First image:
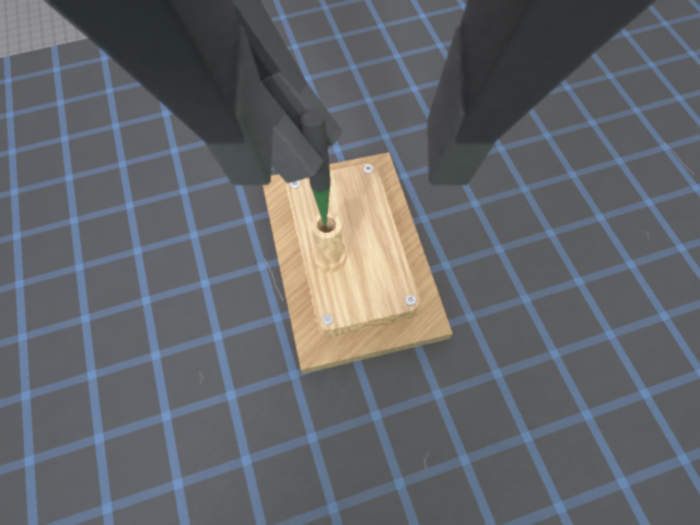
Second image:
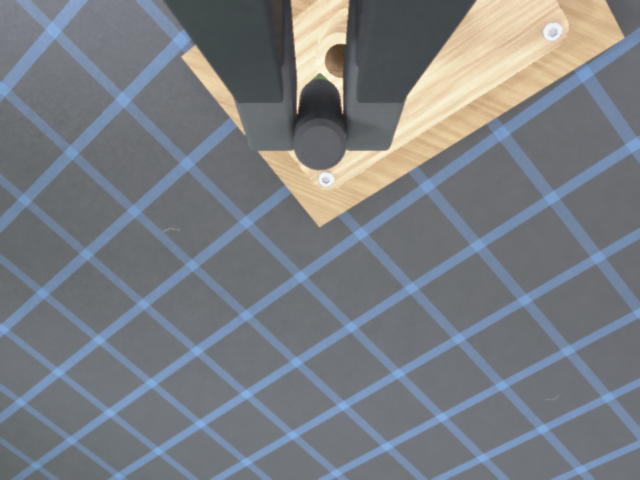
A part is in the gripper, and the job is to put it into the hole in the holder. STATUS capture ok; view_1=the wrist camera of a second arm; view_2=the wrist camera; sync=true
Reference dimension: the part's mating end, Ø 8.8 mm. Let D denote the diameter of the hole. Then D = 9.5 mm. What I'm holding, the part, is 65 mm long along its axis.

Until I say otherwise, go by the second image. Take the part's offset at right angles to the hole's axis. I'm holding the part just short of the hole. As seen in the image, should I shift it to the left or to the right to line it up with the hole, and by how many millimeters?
To the right, 5 mm
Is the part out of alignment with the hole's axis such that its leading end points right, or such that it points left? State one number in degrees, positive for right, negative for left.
-5.9
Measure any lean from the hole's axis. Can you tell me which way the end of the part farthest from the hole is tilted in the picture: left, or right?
Right
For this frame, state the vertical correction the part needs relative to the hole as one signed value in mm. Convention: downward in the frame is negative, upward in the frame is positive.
+2 mm
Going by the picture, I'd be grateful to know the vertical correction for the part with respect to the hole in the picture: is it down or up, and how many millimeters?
Up, 2 mm
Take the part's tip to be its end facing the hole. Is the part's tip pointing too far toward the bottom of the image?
Yes
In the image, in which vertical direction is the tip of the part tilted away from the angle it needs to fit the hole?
Down
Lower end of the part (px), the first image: (325, 224)
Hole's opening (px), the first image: (326, 224)
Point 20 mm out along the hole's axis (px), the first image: (324, 202)
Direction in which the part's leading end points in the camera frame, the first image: [0.03, 0.56, 0.82]
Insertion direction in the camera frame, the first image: [0.01, 0.46, 0.89]
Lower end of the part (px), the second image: (319, 76)
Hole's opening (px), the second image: (341, 61)
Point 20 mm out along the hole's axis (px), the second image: (335, 79)
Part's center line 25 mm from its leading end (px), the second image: (319, 96)
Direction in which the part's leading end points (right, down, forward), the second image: [0.00, -0.42, 0.91]
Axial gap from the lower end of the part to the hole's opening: 9 mm
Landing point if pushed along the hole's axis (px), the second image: (323, 67)
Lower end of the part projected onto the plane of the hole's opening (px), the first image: (326, 234)
